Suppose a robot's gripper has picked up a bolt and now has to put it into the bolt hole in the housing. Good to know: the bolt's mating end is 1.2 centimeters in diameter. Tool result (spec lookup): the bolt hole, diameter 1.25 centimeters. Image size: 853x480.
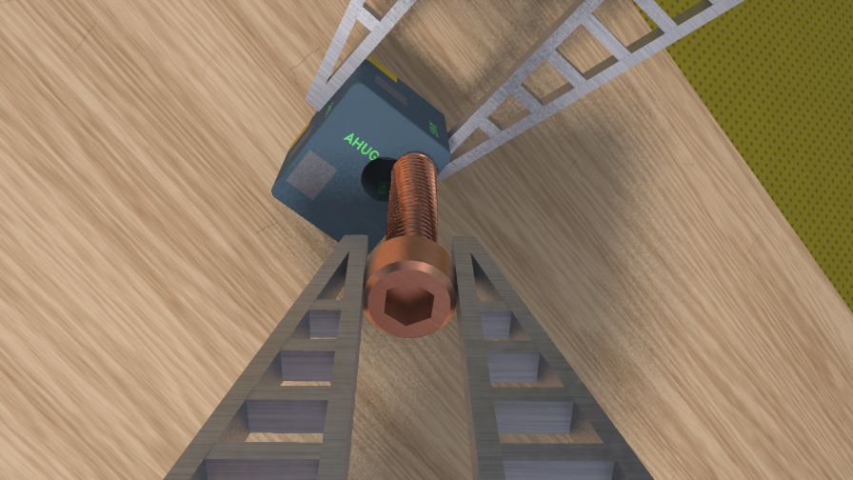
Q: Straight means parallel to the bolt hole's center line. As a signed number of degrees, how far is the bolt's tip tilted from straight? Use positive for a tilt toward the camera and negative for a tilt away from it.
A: +5.9°
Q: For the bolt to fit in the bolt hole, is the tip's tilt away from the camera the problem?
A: No
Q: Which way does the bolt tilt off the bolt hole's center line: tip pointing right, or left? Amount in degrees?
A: Right, 1.5°
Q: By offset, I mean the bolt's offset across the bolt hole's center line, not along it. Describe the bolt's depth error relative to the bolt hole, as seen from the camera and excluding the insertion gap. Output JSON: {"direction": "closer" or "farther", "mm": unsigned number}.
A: {"direction": "closer", "mm": 2.4}
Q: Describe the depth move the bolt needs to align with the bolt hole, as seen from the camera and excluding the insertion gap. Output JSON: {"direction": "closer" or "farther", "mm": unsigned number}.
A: {"direction": "farther", "mm": 2.4}
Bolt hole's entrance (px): [385, 179]
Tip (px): [414, 172]
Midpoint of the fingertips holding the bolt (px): [409, 247]
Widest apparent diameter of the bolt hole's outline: 48 px
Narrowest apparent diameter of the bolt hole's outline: 45 px
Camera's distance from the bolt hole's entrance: 20.5 cm
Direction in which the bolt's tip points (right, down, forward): [0.01, -0.51, 0.86]
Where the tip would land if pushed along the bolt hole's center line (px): [414, 171]
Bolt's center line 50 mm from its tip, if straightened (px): [417, 256]
